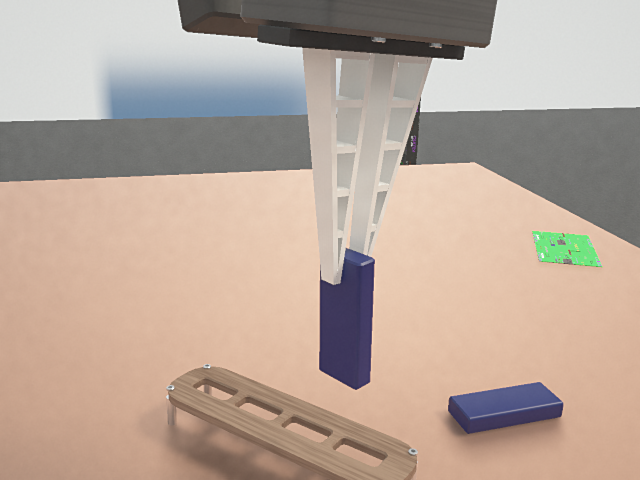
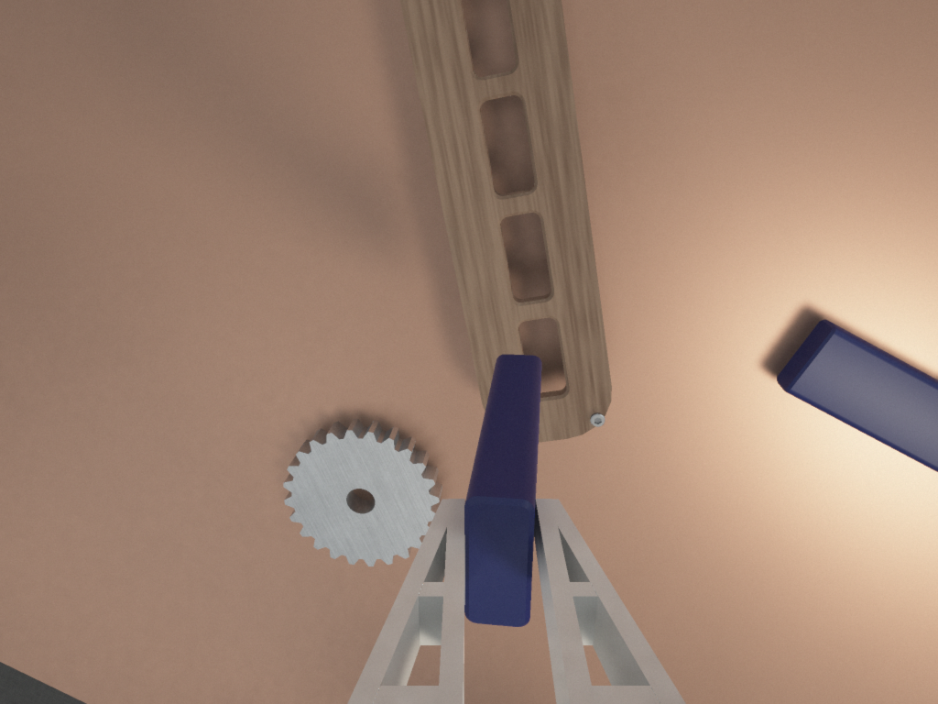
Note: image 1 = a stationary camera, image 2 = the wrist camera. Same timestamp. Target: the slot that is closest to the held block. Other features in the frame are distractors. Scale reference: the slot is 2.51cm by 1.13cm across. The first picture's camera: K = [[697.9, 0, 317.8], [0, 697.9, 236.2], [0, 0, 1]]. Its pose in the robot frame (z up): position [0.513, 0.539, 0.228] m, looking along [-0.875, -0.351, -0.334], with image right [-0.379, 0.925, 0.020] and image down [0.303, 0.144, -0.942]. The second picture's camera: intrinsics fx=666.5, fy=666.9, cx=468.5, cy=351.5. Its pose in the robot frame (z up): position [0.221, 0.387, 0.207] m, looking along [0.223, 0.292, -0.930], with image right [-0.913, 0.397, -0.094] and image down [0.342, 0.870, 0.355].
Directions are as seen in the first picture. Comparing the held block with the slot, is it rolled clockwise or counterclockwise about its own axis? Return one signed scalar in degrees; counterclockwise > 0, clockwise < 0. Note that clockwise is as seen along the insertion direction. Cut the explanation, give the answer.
-11
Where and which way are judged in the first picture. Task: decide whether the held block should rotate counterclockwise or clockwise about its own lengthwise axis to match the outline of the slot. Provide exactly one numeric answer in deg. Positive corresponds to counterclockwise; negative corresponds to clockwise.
11
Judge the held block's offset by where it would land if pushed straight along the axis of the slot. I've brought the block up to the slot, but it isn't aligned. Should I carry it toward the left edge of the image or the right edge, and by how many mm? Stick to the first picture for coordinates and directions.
The right edge, 8 mm
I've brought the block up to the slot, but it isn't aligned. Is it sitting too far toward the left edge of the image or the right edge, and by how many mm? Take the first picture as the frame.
The left edge, 8 mm
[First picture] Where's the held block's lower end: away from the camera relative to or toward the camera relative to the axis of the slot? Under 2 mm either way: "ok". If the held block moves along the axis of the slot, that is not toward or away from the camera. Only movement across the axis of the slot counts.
ok
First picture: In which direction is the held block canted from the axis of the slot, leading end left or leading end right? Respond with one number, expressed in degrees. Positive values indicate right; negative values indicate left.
1
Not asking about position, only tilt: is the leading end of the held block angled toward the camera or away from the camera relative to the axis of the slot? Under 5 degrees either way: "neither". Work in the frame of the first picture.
neither
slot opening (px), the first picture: (359,450)
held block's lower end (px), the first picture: (344,376)
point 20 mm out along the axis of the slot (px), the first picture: (360,414)
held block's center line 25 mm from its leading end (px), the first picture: (345,327)
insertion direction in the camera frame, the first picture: [-0.02, 0.94, 0.33]
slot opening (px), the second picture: (542,359)
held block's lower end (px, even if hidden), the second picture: (517,401)
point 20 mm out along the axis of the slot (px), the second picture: (543,387)
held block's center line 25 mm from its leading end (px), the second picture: (511,453)
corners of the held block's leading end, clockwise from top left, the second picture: (499,355), (538,357), (535,444), (498,442)
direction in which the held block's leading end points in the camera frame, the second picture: [0.12, -0.36, 0.93]
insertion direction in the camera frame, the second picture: [0.09, -0.36, 0.93]
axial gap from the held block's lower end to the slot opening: 41 mm
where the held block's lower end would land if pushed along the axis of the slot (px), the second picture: (521,342)
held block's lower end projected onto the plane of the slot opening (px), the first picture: (341,451)
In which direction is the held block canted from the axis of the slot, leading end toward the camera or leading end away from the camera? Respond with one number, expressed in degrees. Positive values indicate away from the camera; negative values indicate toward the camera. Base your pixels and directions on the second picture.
0
